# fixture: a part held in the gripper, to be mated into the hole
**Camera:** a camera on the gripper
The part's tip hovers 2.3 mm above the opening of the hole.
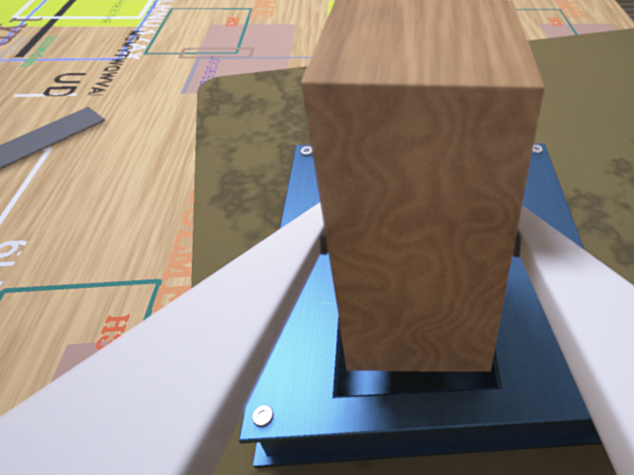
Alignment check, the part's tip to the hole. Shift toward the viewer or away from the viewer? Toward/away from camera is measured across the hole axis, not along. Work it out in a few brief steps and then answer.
Bottom at x=419, y=310, hole at x=414, y=316
Gap along the axis ≈ 2.3 mm
Pushed straight in, it lands at x=419, y=313
Its miss has a component of 3.2 px away from the viewer
Scale that way ≈ 2.81 px/mm
Offset = 3.2 / 2.81 = 1.1 mm
=> Toward

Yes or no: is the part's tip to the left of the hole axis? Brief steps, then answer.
Bottom at x=419, y=310, hole at x=414, y=316
Gap along the axis ≈ 2.3 mm
Pushed straight in, it lands at x=419, y=313
Its miss has a component of 4.9 px to the right
Scale that way ≈ 3.12 px/mm
Offset = 4.9 / 3.12 = 1.6 mm
=> No

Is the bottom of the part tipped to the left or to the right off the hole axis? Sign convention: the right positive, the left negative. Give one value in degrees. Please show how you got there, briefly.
Bottom at x=419, y=310
50 mm back along its center line: x=421, y=193
If it were straight, that would be at x=427, y=203
The difference has a component of 6.2 px to the left
At about 3.96 px/mm, that's 6.2 / 3.96 = 1.6 mm
Its top leans asin(1.6 / 50) = 2° that way, so its bottom points to the right
=> 2

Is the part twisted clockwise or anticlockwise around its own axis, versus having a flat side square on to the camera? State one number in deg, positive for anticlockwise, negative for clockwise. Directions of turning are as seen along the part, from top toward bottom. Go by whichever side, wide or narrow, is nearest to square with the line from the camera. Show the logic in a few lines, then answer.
Across its bottom, its midline runs from x=355, y=309 to x=484, y=310
Square to the camera, that would run from x=355, y=309 to x=484, y=310
So it's rolled about 0°
=> 0
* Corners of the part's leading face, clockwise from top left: x=362, y=259, x=479, y=260, x=490, y=371, x=346, y=370
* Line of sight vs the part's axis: 35 degrees
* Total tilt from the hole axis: 5 degrees
